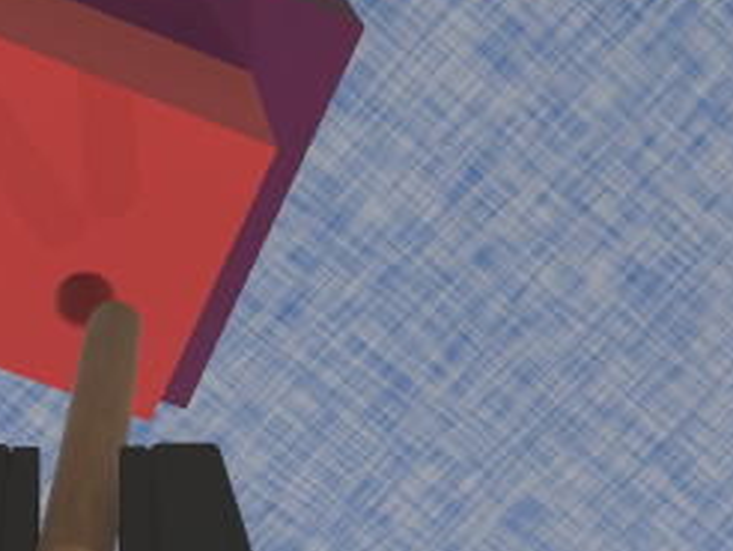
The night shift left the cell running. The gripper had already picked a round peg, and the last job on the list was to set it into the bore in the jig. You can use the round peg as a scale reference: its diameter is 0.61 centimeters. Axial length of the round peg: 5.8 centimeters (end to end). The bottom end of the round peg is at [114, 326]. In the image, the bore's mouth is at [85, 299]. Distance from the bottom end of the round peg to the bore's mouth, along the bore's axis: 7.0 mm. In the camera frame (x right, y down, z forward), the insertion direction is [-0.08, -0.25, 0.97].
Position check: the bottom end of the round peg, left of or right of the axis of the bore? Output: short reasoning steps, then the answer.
Leading end at [114, 326], bore at [85, 299]
Gap along the axis ≈ 7.0 mm
Pushed straight in, it lands at [113, 301]
Its miss has a component of 28.5 px right
Scale that way ≈ 8.69 px/mm
Offset = 28.5 / 8.69 = 3.3 mm
=> right

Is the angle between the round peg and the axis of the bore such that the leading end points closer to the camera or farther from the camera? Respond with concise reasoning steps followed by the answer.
If it were straight, the round peg would be seen about 25° from end-on
It's seen about 19° from end-on
Its rear end leans 25 - 19 = 6° closer to the camera, so its leading end points farther from the camera
=> farther
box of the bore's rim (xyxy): [56, 273, 113, 325]
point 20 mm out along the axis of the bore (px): [84, 379]
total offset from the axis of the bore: 3.3 mm
